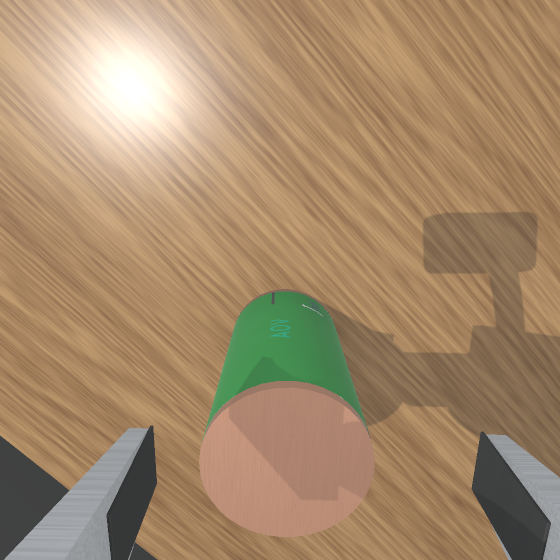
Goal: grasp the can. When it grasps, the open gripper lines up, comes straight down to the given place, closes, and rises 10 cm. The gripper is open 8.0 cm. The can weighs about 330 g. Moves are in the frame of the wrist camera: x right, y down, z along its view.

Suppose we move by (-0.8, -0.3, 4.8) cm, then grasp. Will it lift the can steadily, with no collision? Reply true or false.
false
